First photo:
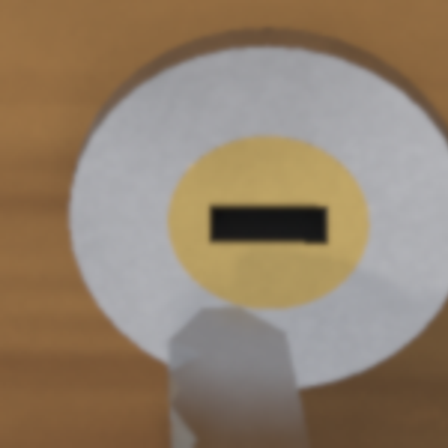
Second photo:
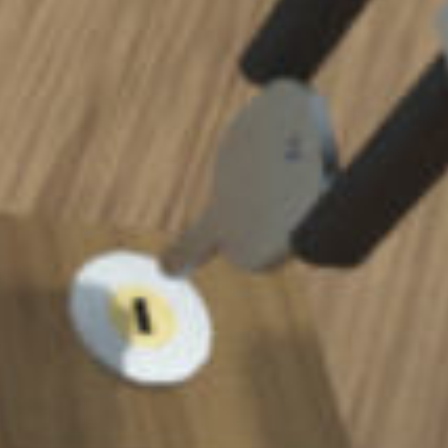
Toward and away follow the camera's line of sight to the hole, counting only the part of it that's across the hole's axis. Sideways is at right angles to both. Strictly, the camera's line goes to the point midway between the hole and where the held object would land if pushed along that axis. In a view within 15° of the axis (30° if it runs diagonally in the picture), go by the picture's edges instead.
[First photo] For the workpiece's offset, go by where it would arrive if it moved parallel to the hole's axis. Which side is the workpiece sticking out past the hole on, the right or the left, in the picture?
left
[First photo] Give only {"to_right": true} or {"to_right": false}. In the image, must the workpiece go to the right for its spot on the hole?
{"to_right": true}
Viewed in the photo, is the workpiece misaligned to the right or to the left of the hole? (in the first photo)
Left
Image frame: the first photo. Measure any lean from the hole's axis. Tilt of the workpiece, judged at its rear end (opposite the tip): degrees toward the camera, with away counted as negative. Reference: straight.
6°
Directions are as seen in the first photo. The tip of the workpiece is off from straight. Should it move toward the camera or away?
toward
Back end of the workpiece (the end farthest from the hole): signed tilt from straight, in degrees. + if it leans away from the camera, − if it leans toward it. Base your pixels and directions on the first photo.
-6°
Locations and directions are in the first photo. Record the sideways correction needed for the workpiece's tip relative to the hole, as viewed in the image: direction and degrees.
Right, 7°
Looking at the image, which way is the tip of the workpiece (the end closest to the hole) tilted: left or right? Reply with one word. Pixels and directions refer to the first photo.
left
